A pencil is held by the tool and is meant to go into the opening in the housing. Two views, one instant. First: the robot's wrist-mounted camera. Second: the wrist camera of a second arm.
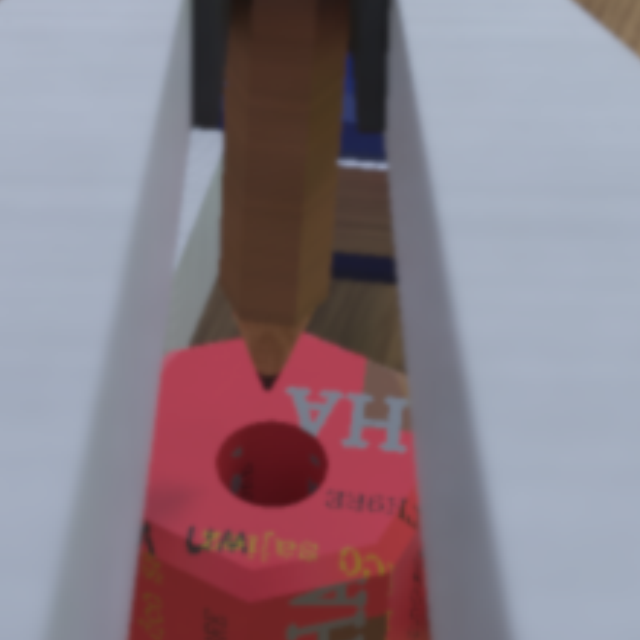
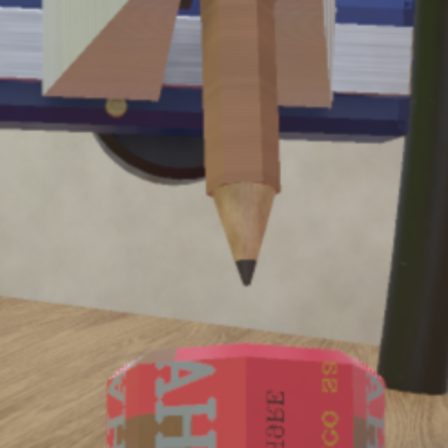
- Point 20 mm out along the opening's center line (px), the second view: [243, 226]
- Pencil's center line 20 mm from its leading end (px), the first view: [276, 234]
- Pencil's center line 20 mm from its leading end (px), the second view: [242, 145]
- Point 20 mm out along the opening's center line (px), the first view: [273, 318]
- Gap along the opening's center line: 12 mm
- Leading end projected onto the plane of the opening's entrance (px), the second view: [246, 370]
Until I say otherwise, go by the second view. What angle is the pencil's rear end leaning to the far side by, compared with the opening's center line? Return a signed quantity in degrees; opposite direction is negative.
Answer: +1
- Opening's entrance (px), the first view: [271, 463]
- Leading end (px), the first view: [267, 386]
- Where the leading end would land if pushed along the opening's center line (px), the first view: [266, 471]
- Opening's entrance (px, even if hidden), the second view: [243, 369]
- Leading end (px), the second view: [246, 285]
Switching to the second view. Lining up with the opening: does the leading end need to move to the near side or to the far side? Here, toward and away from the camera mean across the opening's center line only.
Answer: Near side
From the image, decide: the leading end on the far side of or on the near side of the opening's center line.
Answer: Far side
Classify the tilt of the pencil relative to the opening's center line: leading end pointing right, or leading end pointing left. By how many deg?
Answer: 2 degrees right
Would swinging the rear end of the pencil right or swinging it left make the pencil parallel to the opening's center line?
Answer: Right
